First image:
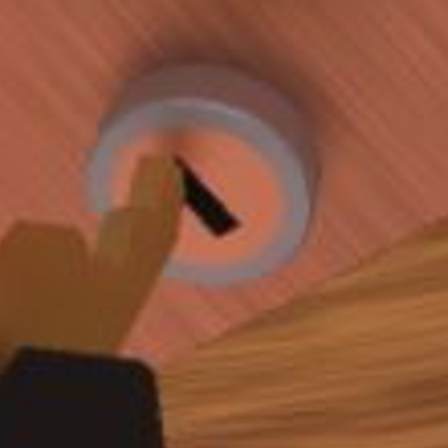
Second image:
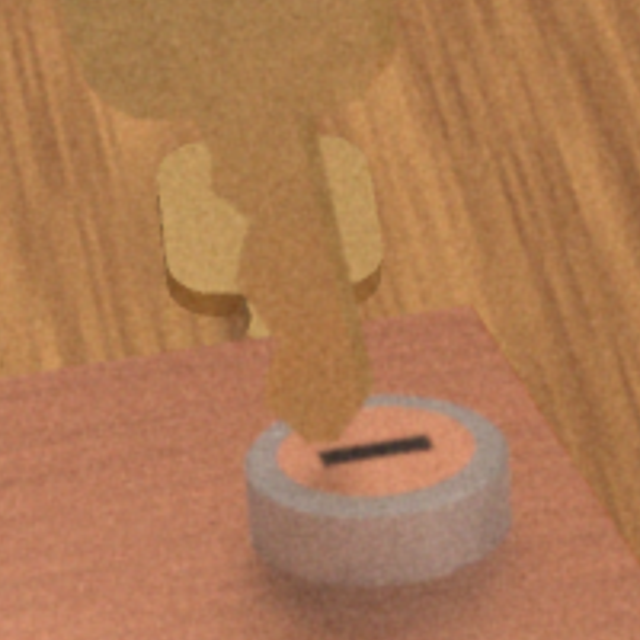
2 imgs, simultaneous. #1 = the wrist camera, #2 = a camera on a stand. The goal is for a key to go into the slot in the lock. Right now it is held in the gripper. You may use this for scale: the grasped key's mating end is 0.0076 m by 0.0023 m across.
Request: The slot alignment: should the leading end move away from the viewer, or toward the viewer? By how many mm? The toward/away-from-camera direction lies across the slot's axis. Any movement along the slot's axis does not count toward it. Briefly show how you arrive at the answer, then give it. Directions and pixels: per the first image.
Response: The first image: leading end at (169, 180), slot at (198, 197)
The second image: leading end at (327, 434), slot at (375, 450)
Let g be the gap along the axis, d the offset away from the first image's camera, and s the offset to the right in the first image
s ≈ -2.5 mm
In the first image it looks -0.7 mm out along the axis: 0.59 g + 0.81 d + 0.01 s = -0.7
In the second image it looks 1.3 mm out along the axis: 0.9 g - 0.29 d + 0.34 s = 1.3
Solving: g = 1.7 mm, d = -2.1 mm
Answer: away, 2.1 mm
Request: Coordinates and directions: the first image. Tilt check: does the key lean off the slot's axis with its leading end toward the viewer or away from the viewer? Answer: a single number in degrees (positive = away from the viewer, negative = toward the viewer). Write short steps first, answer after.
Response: Leading end at (169, 180)
20 mm back along its center line: (95, 306)
If it were straight, that would be at (122, 339)
The difference has a component of 21.2 px toward the viewer
At about 10.8 px/mm, that's 21.2 / 10.8 = 2.0 mm
Its tail end leans asin(2.0 / 20) = 6° that way, so its leading end points away from the viewer
Answer: 6
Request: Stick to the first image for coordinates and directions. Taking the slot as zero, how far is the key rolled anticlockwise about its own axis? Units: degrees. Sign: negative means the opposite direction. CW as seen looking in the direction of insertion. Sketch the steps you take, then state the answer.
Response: Across its leading end, its midline runs from (154, 179) to (183, 181)
Matched to the slot, that would run from (157, 186) to (180, 174)
So it's rolled about 34° clockwise
Answer: -34
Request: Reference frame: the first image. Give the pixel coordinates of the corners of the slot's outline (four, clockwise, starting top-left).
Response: (153, 169), (178, 155), (242, 224), (217, 238)
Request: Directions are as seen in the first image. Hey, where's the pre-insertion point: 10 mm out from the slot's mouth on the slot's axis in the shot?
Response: (178, 271)
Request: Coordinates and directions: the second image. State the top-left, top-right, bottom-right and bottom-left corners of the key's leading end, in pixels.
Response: (318, 426), (349, 426), (337, 443), (306, 443)
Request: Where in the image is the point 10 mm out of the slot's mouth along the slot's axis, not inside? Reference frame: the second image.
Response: (367, 317)
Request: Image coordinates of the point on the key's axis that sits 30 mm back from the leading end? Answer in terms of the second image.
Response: (231, 30)
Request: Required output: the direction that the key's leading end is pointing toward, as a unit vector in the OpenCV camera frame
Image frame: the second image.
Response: [0.23, 0.84, 0.49]
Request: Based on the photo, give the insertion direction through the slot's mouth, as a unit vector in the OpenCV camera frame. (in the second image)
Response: [0.09, 0.87, 0.48]
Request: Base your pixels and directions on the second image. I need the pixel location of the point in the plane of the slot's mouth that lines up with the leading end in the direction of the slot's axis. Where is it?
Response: (329, 457)
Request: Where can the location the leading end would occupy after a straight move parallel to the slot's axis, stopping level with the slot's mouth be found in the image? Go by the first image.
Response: (172, 168)
